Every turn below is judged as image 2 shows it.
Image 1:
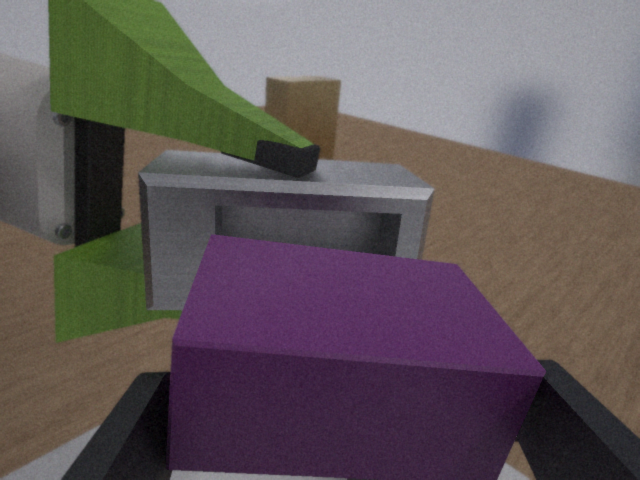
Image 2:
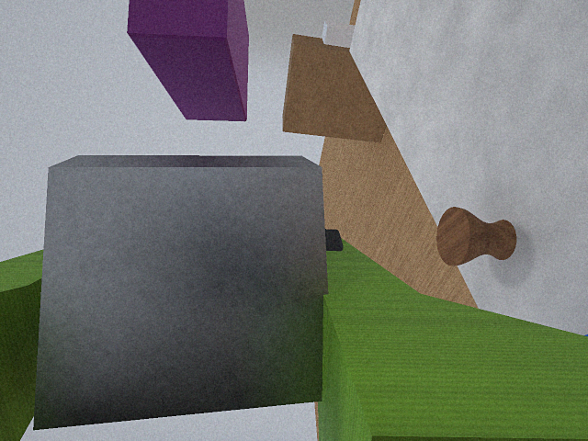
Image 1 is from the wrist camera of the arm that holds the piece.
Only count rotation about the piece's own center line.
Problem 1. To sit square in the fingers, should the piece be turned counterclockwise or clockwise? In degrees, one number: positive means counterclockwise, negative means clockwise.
-11
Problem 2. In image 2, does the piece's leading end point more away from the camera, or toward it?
toward
